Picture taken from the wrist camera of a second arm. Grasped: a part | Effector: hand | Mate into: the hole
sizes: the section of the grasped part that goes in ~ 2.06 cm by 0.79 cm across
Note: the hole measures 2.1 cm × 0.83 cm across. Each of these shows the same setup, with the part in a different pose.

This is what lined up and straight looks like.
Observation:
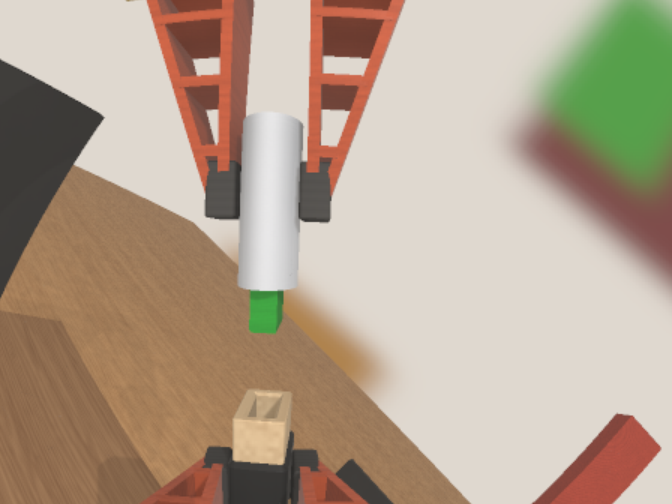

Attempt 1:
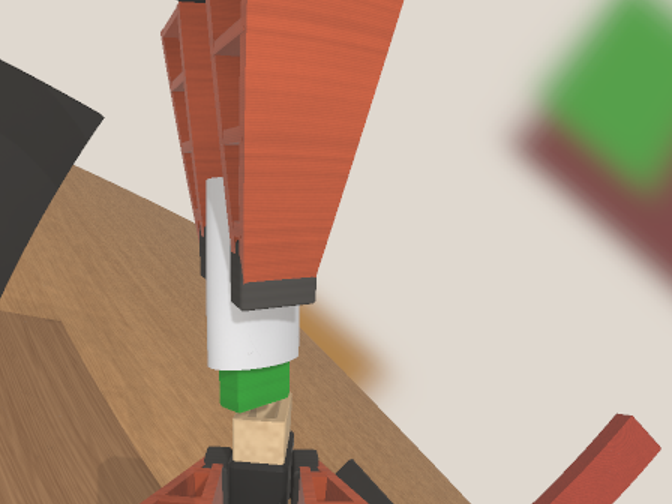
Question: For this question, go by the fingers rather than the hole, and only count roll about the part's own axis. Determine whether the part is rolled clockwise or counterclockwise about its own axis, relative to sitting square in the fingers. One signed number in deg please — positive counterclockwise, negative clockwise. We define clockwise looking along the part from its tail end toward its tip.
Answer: 22
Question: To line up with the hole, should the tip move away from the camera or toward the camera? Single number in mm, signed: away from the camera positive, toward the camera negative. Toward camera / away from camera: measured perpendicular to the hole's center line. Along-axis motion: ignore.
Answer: 13.7
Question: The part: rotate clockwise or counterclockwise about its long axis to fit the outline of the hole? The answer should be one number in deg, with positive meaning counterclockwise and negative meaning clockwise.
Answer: 38
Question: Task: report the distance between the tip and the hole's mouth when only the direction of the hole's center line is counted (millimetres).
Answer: 5.9 mm

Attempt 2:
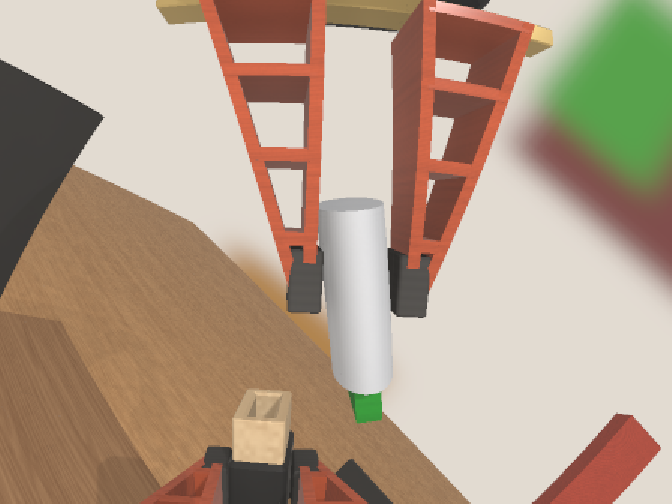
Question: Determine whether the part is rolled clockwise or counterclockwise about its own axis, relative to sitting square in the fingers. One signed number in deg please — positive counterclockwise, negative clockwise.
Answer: 1
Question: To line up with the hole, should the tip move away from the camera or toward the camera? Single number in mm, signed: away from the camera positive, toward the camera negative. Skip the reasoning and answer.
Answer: 3.1
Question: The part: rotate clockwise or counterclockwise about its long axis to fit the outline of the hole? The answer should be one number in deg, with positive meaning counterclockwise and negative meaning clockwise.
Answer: -5
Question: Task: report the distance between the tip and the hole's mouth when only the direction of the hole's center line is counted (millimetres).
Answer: 3.0 mm

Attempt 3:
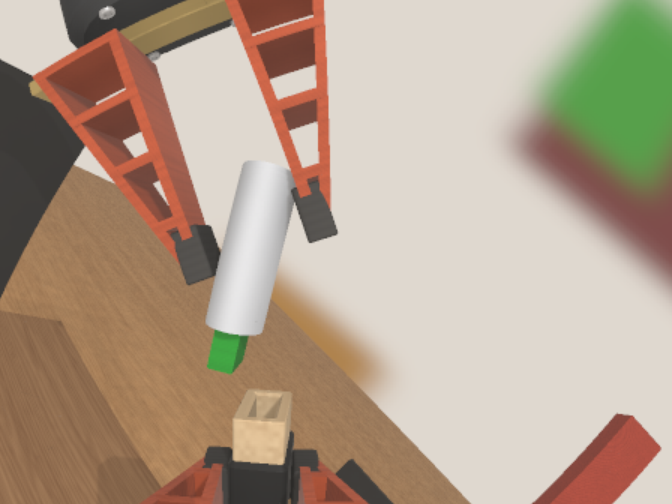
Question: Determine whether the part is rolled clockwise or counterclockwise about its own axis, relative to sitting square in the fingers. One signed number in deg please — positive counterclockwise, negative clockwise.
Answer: 2
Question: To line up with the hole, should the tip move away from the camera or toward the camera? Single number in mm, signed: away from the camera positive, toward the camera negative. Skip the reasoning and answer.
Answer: -2.0
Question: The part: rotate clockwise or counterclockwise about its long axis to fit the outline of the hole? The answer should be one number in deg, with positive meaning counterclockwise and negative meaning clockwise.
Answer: 0
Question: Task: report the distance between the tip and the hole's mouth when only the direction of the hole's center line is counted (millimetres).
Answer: 12.7 mm

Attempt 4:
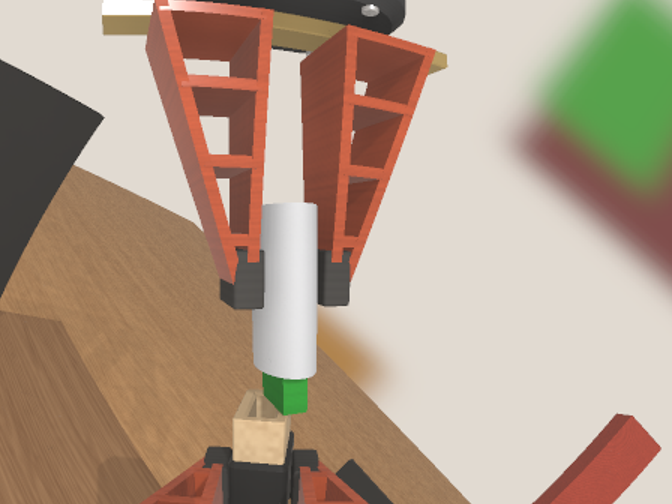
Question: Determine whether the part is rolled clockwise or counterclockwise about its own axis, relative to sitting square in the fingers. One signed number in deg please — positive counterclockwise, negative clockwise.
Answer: 0
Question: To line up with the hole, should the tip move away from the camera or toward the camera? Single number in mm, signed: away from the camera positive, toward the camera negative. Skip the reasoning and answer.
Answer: 0.1
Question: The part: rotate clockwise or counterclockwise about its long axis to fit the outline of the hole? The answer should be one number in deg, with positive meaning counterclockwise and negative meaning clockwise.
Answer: -25
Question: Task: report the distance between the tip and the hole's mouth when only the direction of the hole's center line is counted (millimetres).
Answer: 0.5 mm

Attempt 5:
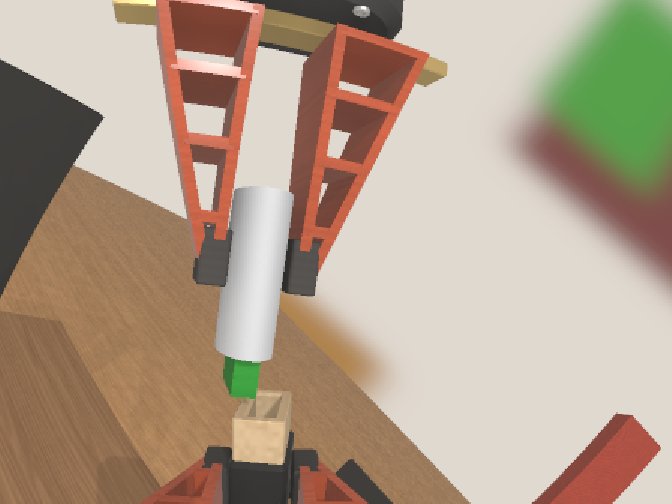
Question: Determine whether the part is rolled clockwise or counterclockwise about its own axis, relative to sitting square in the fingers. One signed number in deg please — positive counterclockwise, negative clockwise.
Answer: 0
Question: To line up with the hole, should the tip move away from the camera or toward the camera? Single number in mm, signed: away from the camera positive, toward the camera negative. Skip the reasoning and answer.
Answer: -1.1
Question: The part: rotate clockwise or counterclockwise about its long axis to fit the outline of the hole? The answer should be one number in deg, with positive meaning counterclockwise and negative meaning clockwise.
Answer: -19
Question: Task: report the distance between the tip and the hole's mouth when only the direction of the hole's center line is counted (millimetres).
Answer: 4.9 mm

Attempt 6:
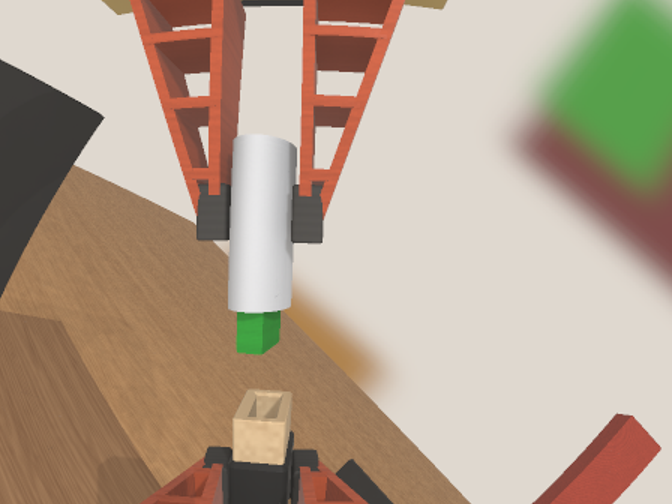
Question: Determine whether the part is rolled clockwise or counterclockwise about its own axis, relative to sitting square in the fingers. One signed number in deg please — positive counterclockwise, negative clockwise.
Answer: -9
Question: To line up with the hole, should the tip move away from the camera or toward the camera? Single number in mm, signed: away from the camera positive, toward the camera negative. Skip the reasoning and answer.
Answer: 0.5
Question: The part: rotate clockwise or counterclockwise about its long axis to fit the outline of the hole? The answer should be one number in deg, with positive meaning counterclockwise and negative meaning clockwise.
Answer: 9
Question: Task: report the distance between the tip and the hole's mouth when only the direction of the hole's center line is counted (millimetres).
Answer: 19.3 mm

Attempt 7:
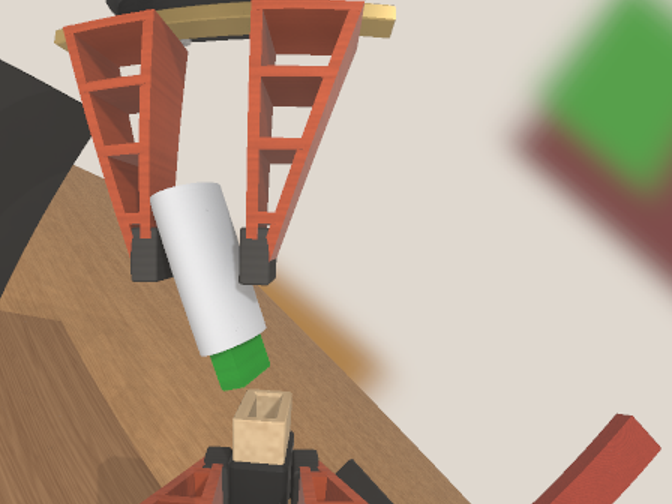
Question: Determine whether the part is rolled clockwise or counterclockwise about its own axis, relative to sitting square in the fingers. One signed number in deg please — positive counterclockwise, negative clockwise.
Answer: -18
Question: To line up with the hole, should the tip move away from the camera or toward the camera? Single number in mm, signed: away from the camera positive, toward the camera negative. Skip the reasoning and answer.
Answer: -1.0
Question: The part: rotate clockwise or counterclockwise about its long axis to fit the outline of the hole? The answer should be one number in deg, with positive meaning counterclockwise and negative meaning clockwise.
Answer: 18
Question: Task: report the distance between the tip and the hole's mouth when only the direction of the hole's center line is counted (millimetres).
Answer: 8.5 mm
